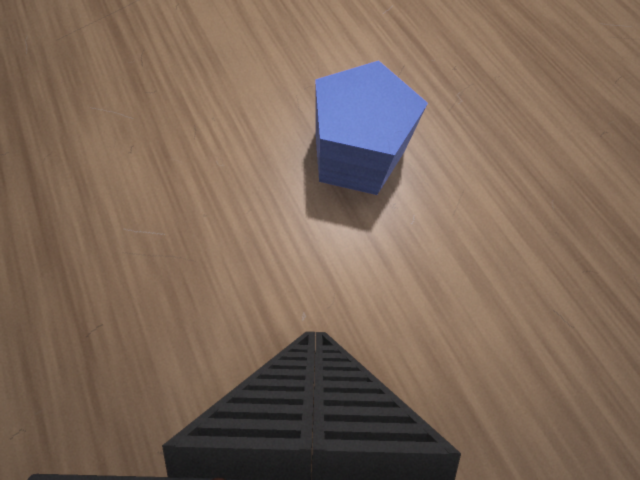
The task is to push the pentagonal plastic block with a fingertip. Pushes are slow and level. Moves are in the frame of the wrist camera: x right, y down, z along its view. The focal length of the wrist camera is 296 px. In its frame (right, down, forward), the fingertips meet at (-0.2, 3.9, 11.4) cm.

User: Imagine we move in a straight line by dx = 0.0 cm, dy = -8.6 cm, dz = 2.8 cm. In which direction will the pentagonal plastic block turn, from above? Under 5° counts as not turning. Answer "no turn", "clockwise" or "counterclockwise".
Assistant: clockwise

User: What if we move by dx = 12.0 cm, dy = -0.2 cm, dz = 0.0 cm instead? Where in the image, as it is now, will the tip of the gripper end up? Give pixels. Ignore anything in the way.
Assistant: (625, 334)
